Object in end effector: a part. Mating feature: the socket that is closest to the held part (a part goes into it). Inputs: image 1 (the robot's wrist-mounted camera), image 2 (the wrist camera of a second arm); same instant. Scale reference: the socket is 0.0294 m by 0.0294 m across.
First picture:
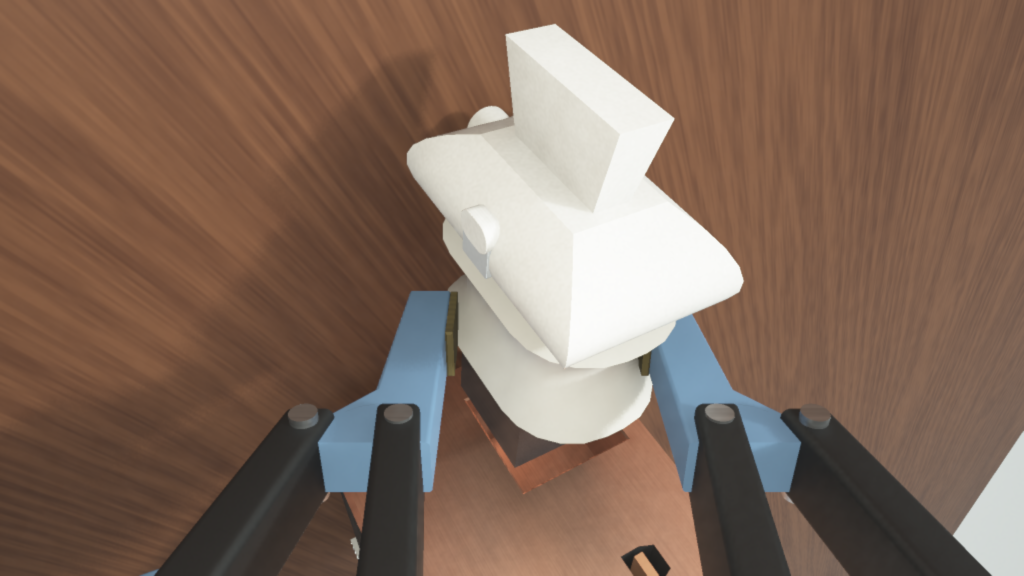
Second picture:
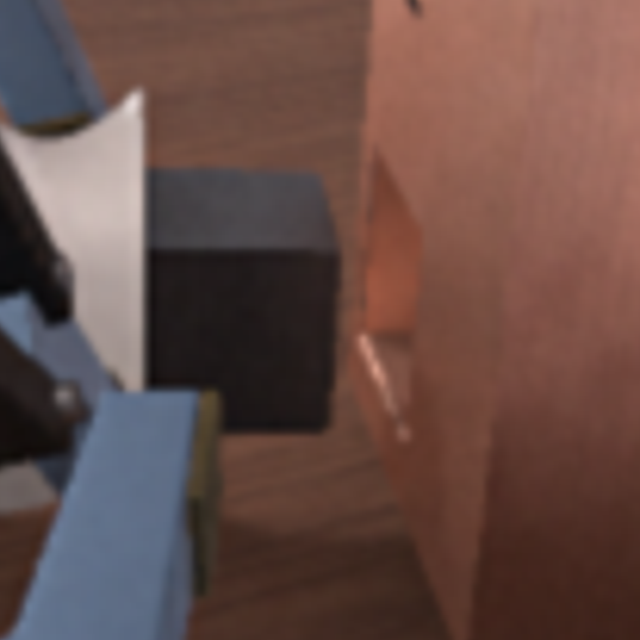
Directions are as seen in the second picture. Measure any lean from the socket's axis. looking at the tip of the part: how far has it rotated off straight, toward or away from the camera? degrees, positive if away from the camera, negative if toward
-4°

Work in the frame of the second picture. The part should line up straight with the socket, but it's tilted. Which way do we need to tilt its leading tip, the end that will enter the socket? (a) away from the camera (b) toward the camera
a

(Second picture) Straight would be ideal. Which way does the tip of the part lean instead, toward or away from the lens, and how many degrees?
Toward the lens, 4°

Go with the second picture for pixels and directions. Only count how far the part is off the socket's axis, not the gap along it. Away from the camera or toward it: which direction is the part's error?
Toward the camera.

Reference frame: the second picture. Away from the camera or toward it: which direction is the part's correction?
Away from the camera.

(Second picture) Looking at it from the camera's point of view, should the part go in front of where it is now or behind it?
behind

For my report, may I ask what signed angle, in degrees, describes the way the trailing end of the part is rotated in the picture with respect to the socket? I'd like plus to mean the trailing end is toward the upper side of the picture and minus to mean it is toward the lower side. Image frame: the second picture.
+2°

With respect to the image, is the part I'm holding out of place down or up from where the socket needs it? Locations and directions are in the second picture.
down

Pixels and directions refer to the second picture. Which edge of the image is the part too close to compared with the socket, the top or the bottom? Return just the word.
bottom

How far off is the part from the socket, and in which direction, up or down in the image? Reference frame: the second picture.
1 mm down
